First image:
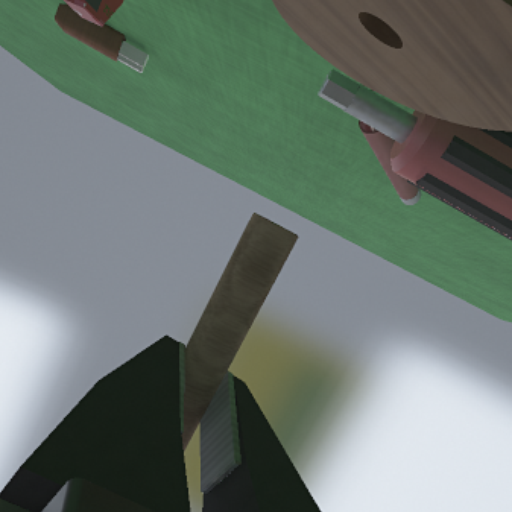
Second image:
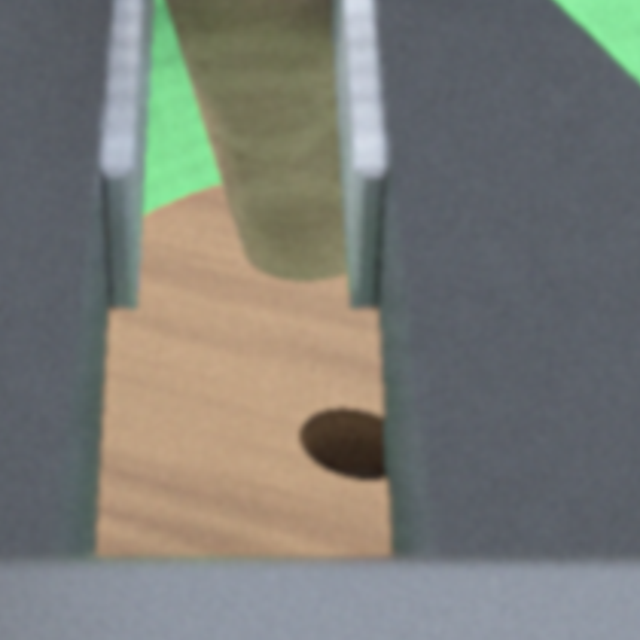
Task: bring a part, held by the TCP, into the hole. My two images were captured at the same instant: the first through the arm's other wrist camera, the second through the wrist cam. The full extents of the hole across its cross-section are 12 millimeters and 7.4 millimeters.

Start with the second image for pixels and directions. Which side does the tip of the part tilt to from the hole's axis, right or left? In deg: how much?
0°
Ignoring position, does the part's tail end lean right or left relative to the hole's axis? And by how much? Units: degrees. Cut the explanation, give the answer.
0°
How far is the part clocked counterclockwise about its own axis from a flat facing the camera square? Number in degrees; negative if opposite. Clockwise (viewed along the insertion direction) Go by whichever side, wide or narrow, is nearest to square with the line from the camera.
-12
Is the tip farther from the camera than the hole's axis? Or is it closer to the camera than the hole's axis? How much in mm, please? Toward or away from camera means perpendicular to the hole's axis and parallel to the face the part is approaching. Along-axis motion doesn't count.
Farther, 2.7 mm
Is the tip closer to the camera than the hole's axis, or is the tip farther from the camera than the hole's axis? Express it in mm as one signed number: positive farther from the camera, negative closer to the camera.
2.7
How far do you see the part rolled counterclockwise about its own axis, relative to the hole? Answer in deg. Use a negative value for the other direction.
18
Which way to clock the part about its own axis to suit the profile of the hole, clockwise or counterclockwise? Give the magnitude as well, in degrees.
Clockwise, 18°
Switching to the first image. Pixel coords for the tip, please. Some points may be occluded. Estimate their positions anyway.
x=276, y=224
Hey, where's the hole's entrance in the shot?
x=380, y=30
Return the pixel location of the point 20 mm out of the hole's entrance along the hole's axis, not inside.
x=328, y=132
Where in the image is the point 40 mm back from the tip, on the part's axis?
x=194, y=382
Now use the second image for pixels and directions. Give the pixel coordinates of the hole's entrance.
x=356, y=444
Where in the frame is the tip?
x=310, y=245
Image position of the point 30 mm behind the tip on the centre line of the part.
x=264, y=57
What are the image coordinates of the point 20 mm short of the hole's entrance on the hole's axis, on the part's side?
x=337, y=367
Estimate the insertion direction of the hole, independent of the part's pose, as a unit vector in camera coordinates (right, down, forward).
[0.13, 0.54, 0.83]
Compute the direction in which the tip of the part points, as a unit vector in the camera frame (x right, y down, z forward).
[0.14, 0.55, 0.82]
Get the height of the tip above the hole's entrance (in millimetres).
40.1 mm
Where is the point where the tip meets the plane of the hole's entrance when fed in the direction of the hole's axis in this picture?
x=352, y=418
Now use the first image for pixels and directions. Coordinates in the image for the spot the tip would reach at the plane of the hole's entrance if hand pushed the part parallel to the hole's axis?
x=375, y=34
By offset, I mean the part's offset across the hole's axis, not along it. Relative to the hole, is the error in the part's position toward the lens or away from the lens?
Away from the lens
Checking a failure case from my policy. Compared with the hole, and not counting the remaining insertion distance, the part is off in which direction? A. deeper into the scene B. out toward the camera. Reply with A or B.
A
